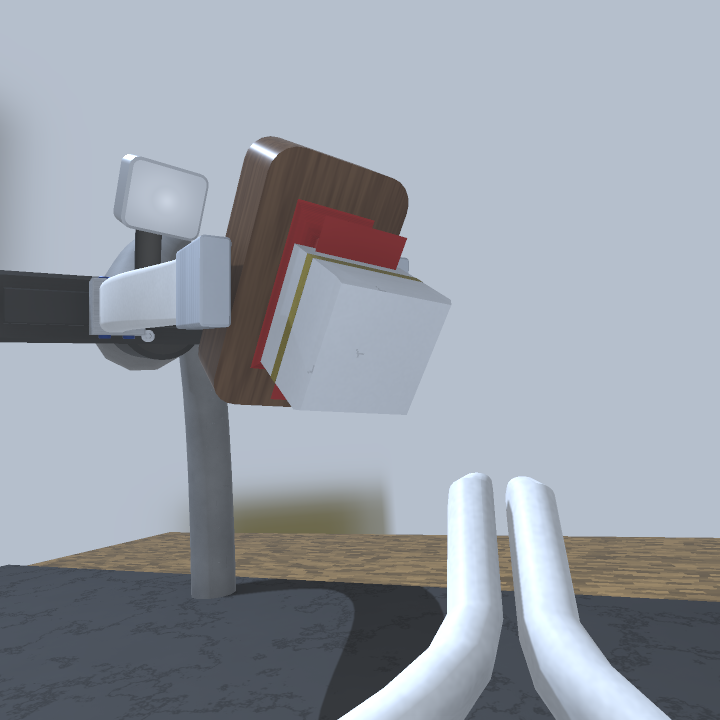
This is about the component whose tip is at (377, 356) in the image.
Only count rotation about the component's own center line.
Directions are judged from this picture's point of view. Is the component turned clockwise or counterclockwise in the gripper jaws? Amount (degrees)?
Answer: clockwise, 6°
